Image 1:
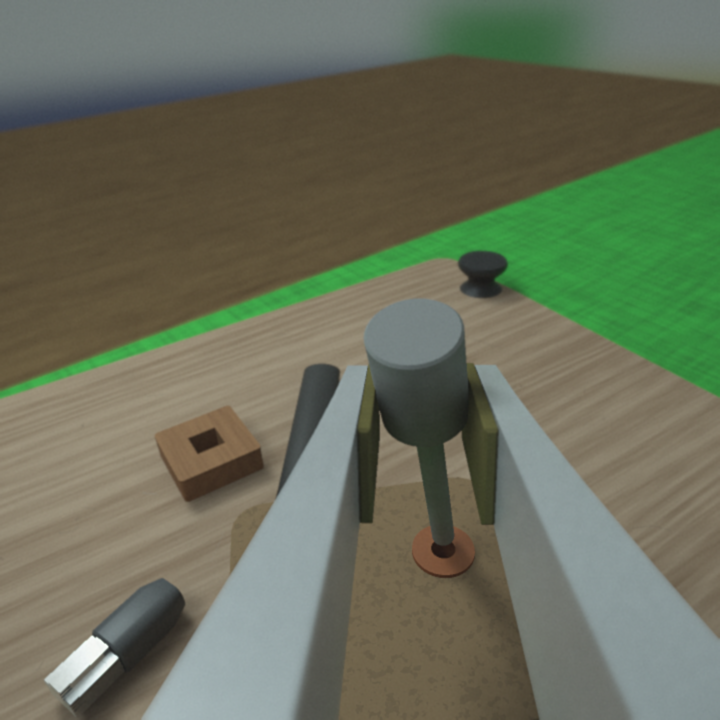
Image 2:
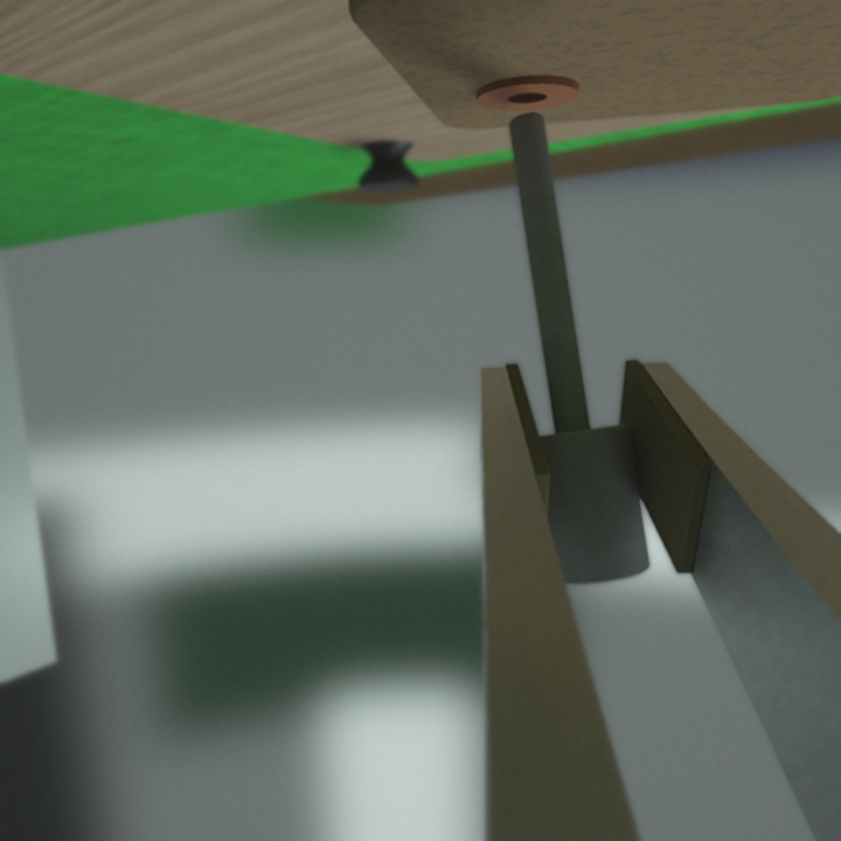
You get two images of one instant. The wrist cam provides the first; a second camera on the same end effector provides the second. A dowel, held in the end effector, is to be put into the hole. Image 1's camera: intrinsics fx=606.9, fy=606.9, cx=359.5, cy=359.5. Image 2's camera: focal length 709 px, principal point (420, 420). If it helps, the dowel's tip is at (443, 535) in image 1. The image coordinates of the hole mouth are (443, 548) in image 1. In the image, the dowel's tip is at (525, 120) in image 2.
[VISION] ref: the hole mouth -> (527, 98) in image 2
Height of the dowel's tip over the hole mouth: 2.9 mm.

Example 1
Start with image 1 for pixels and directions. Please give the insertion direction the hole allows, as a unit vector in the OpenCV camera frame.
[0.04, 0.83, 0.56]
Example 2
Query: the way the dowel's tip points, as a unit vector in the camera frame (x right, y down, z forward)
[0.17, 0.68, 0.71]
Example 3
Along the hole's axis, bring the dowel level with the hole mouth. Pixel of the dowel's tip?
(442, 543)
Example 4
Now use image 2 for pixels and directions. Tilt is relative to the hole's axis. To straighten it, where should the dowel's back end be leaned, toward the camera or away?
It should be leaned away from the camera.
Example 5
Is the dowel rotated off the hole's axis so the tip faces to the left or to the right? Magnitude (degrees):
Left, 8 degrees
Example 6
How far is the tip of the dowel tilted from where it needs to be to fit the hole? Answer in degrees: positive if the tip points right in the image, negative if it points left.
-8°
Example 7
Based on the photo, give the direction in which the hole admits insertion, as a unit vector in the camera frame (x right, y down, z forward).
[-0.03, -0.98, -0.18]
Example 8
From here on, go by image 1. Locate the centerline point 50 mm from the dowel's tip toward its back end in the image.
(425, 416)
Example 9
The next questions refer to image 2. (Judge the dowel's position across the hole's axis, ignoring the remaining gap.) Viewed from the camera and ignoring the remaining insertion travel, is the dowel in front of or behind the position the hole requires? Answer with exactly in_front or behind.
behind
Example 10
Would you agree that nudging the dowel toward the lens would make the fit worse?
No
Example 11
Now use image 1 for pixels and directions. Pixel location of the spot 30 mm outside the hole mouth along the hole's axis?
(447, 463)
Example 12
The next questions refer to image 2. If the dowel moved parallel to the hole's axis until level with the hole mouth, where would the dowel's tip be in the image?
(525, 101)
